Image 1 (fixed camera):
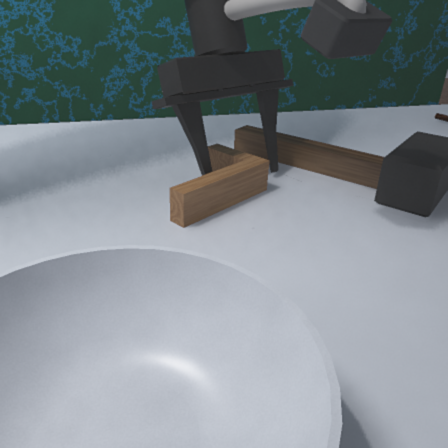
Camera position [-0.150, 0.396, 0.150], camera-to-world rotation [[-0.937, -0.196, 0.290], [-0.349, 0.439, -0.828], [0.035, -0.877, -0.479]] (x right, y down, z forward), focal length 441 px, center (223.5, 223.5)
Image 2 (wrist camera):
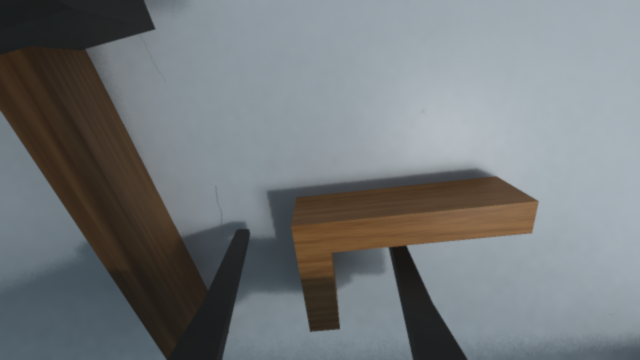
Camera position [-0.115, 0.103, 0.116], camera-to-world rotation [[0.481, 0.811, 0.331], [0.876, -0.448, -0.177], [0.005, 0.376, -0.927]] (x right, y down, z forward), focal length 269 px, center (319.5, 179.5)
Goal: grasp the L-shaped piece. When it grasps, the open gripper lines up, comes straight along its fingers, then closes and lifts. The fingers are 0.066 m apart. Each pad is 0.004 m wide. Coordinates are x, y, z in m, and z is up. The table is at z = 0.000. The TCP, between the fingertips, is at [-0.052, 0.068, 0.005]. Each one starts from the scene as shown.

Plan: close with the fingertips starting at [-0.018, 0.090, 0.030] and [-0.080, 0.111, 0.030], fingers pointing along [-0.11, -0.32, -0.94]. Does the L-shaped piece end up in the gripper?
No

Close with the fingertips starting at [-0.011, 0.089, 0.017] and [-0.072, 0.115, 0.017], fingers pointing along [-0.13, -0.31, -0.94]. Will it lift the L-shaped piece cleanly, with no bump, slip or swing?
Yes

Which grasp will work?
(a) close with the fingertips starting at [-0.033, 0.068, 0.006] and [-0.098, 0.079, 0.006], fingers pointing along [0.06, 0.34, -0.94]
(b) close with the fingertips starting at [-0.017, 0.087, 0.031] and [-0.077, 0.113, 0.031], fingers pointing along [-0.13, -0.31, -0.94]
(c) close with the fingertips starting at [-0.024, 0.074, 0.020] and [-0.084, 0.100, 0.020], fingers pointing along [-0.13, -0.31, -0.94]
(c)

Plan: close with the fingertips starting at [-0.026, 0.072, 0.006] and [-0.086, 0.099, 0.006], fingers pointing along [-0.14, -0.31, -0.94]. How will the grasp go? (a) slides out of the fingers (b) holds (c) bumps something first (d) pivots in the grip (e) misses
b

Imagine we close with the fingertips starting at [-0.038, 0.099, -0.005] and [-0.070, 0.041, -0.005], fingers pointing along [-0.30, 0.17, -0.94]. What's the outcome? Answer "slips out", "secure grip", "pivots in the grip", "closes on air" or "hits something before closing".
hits something before closing

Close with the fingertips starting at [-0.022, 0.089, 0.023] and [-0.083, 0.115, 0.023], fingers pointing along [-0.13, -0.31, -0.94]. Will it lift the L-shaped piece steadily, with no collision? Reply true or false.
true

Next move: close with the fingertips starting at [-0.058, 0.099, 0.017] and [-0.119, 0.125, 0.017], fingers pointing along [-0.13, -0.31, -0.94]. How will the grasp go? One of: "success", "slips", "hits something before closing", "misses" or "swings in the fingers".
hits something before closing

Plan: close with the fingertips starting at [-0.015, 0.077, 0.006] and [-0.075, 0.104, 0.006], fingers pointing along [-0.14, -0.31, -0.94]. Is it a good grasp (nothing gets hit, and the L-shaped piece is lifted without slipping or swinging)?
Yes

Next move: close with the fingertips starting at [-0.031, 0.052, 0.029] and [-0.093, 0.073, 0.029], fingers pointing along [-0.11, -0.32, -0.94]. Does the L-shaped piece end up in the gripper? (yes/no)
no

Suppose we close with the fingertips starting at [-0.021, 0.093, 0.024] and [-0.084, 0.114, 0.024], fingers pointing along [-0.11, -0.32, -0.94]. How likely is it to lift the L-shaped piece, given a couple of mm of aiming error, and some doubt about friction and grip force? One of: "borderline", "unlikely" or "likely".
borderline
